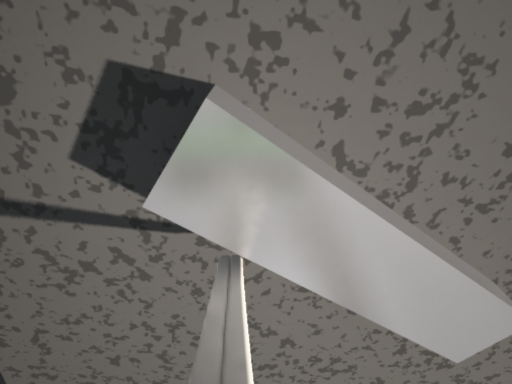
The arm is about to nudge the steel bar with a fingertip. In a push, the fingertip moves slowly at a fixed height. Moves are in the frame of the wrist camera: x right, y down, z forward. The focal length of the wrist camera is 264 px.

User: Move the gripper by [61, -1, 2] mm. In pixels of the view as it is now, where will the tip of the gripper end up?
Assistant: [362, 256]

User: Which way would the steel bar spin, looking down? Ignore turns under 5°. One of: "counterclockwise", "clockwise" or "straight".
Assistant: clockwise
